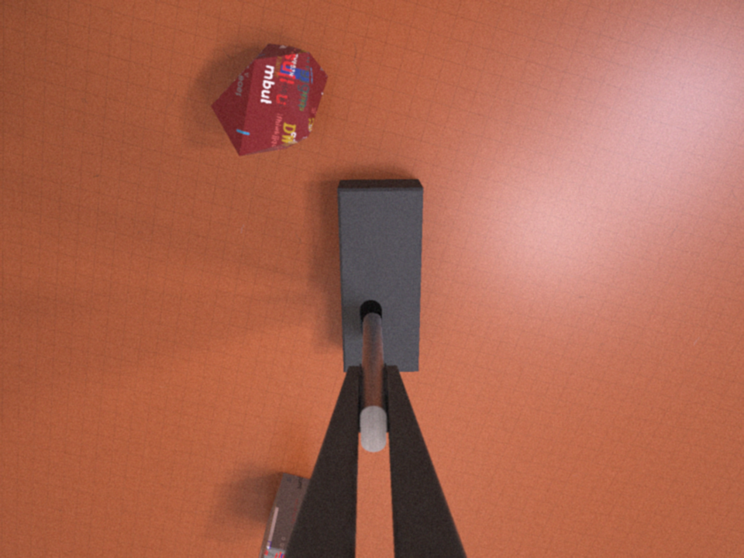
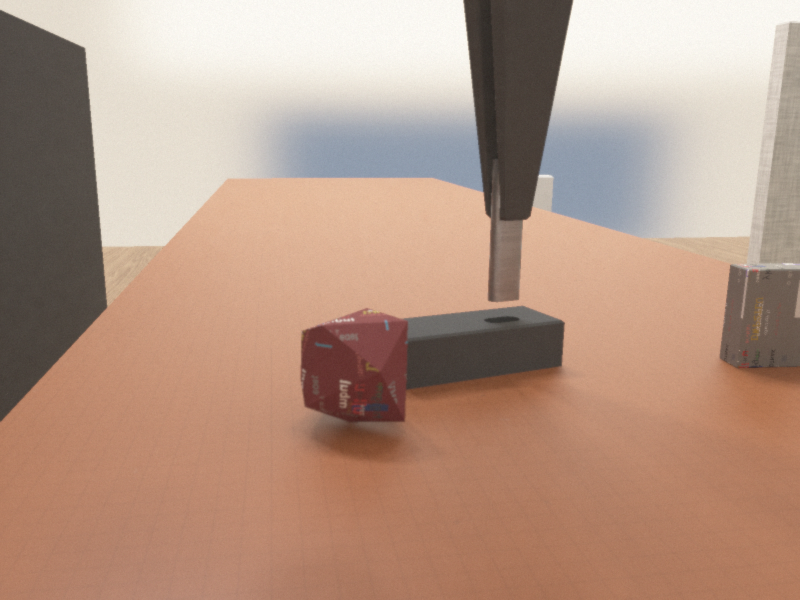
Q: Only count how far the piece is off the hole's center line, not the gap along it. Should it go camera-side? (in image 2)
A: Yes.
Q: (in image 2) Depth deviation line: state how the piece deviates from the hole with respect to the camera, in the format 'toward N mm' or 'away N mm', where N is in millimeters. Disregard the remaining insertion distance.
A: away 1 mm
